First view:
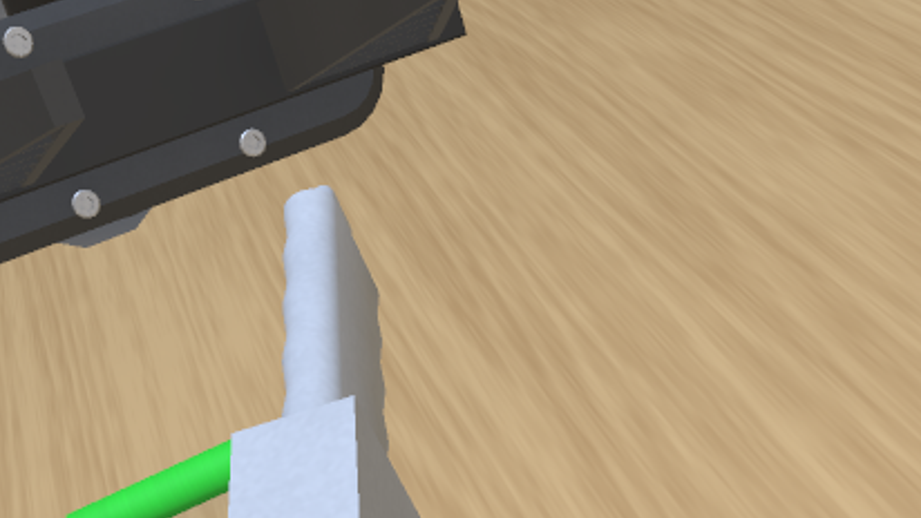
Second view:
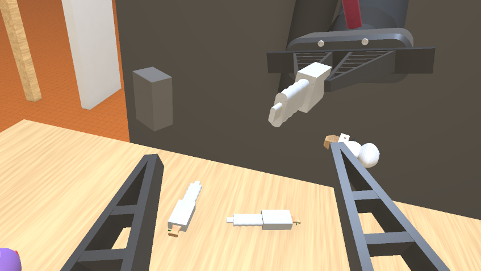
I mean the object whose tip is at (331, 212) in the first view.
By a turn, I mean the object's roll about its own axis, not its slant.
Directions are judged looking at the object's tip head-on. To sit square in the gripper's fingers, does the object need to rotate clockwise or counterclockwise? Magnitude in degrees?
17 degrees counterclockwise
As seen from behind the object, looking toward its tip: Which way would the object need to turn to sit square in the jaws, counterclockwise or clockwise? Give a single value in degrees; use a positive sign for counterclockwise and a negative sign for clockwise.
-17
